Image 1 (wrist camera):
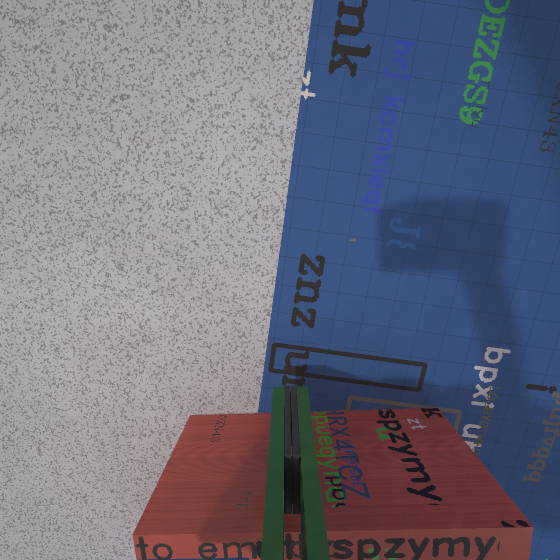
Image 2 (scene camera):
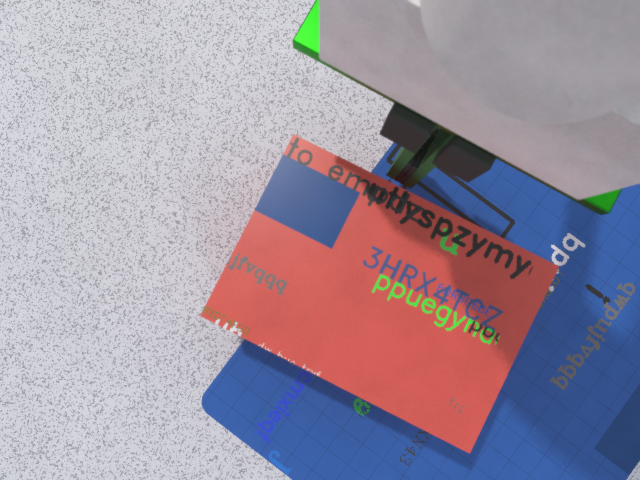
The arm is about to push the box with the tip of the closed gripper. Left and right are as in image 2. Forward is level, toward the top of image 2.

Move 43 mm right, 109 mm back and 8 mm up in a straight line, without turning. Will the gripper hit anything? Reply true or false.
true
